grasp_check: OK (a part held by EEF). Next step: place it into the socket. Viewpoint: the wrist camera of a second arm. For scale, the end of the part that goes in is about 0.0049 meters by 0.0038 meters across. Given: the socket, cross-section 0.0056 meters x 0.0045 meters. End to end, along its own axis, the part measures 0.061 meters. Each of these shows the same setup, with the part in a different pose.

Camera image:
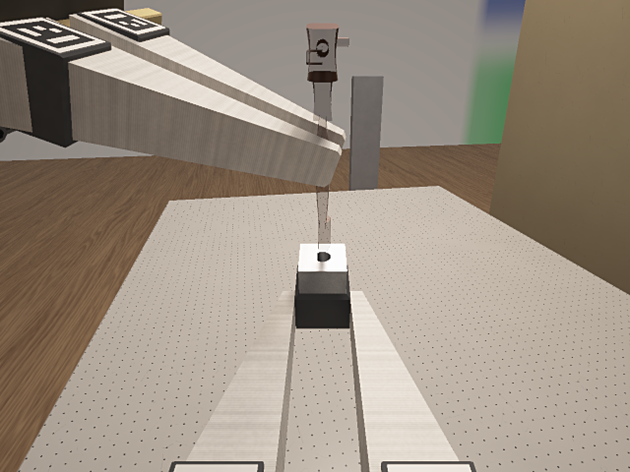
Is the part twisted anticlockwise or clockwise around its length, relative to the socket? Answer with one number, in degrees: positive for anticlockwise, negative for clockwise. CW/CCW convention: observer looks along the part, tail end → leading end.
0
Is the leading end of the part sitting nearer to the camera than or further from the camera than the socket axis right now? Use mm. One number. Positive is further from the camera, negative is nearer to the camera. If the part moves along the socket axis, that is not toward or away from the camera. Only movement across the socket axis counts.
0.0
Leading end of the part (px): (322, 248)
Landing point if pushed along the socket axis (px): (322, 256)
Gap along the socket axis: 3.1 mm

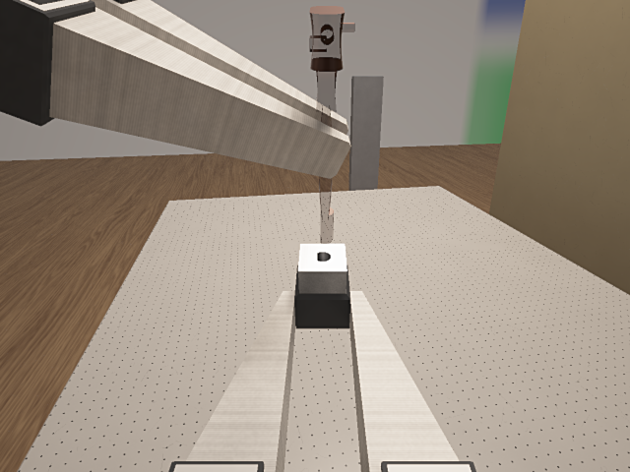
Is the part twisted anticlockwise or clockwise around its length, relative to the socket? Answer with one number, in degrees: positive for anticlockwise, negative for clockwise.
0
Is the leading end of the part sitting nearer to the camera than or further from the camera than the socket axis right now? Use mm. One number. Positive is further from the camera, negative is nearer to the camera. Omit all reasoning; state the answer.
-1.0
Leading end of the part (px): (324, 241)
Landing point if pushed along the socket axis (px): (324, 258)
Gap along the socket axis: 6.6 mm

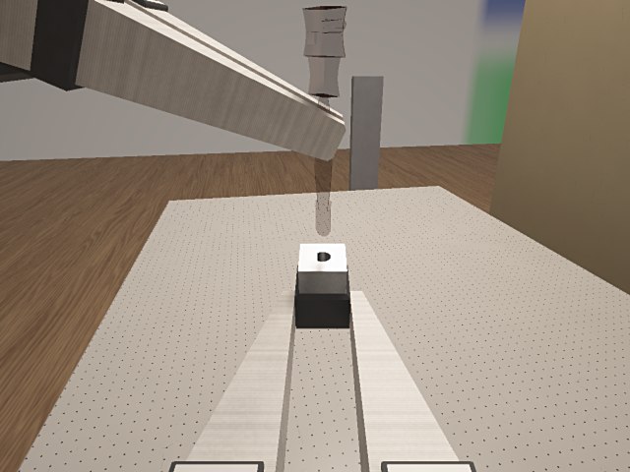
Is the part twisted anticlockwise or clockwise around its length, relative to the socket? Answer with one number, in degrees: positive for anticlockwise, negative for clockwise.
29
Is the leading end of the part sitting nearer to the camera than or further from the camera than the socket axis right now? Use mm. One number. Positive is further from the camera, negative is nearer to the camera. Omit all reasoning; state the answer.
3.0
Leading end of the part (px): (322, 234)
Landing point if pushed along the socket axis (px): (322, 251)
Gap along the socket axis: 6.5 mm

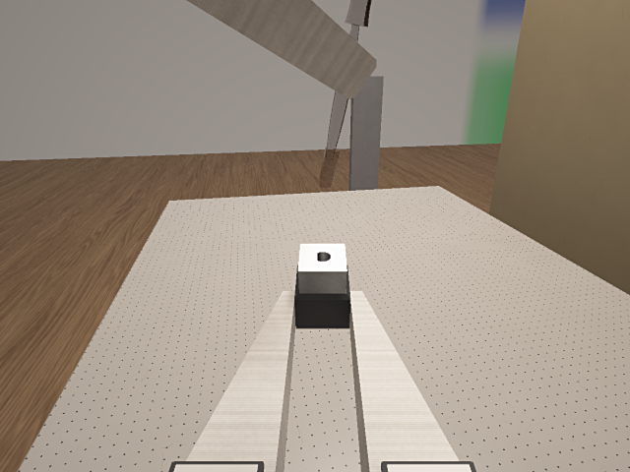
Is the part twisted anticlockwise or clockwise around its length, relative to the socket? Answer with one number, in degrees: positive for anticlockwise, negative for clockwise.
1
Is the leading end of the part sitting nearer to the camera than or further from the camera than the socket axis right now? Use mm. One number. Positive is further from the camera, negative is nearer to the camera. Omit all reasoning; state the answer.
1.5
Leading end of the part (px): (323, 185)
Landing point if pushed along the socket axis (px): (323, 253)
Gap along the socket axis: 23.9 mm

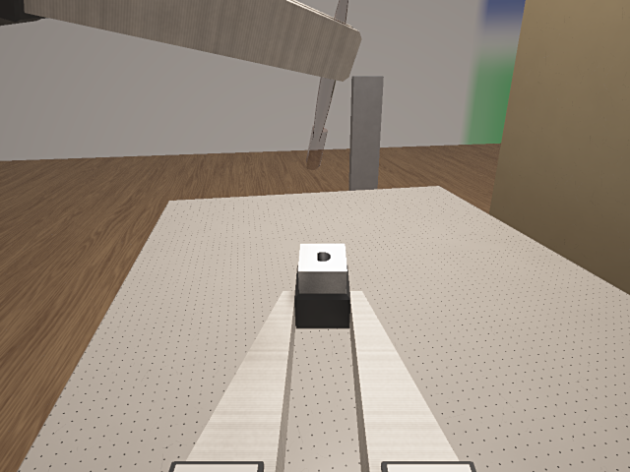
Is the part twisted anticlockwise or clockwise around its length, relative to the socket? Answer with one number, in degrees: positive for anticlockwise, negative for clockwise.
3
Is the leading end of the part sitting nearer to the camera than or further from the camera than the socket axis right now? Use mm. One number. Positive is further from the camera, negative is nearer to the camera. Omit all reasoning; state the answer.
0.1
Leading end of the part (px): (310, 167)
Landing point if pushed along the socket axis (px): (312, 256)
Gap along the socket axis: 30.1 mm
